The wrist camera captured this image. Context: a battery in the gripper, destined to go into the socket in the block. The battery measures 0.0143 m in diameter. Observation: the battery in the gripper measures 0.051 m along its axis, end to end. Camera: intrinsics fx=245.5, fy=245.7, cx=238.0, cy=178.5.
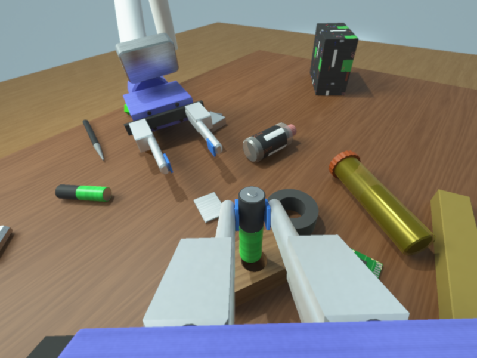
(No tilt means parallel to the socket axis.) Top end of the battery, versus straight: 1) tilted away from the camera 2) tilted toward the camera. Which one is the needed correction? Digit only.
2
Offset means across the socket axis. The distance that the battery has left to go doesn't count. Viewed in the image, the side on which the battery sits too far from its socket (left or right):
Left
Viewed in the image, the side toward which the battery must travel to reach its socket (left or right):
Right
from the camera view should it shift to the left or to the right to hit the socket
to the right
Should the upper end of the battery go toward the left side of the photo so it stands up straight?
Yes
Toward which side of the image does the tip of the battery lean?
Left
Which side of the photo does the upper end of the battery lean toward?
The right.
